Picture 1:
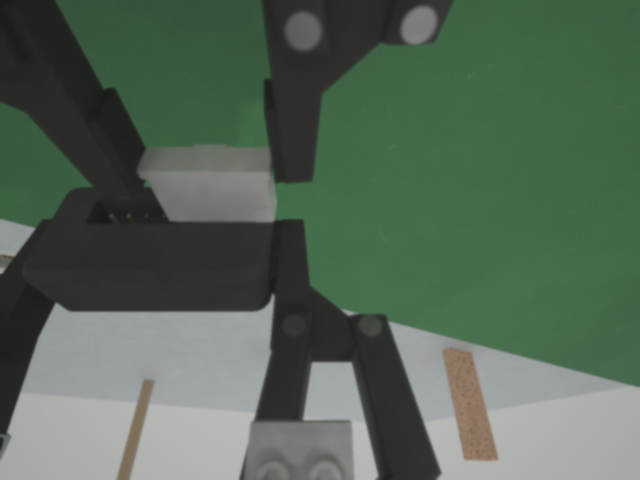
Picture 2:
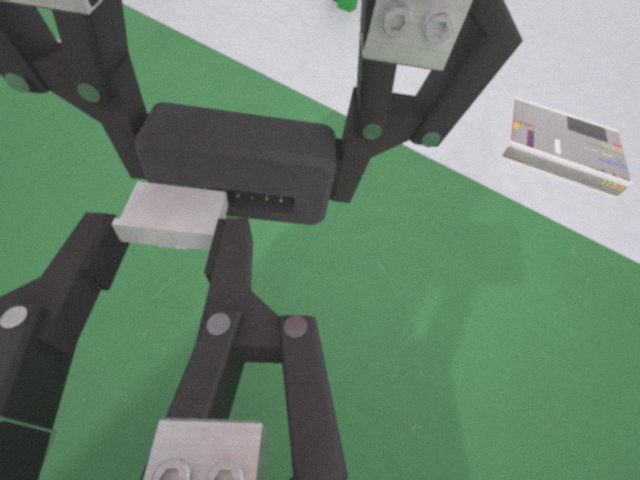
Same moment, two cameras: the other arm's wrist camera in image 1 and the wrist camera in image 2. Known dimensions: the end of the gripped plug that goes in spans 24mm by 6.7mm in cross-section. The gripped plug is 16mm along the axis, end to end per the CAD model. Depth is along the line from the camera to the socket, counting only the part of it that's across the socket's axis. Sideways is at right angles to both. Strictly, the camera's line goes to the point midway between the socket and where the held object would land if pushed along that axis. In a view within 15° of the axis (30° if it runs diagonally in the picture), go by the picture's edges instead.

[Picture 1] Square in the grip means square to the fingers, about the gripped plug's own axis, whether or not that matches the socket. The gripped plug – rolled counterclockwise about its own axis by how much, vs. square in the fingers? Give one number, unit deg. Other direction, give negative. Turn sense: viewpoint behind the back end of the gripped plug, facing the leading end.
-7
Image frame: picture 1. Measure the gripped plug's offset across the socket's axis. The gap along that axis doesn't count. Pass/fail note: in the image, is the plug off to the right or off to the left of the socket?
Off to the right
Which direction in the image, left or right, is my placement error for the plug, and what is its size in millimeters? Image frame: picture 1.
Right, 16.0 mm
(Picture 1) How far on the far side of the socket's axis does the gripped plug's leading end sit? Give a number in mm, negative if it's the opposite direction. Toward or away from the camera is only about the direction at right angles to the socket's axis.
-9.8
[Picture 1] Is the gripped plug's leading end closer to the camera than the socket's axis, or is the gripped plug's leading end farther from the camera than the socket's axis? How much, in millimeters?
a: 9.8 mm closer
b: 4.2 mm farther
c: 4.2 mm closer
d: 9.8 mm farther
a
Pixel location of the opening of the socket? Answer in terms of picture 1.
(144,211)
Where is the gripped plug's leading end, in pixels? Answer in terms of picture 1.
(224,211)
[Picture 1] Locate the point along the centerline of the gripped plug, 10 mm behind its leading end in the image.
(213,179)
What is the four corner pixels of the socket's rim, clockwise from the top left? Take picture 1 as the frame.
(97,199), (200,199), (193,224), (84,224)
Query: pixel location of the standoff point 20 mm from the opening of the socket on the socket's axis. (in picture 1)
(99,141)
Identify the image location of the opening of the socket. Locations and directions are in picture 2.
(251,201)
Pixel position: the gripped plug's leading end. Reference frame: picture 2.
(184,194)
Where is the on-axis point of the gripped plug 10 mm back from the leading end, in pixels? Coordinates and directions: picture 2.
(174,221)
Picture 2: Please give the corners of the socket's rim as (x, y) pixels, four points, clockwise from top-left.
(205,187), (295,197), (293,214), (209,205)
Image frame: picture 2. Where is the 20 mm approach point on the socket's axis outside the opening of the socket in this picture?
(240,259)
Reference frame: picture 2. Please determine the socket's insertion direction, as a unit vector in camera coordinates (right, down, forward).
[0.02, -0.80, 0.60]
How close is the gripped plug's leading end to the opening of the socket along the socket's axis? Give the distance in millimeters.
0.2 mm
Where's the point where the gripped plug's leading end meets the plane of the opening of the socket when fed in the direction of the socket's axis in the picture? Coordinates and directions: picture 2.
(184,193)
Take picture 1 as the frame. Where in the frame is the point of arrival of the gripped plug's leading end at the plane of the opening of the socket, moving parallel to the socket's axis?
(224,211)
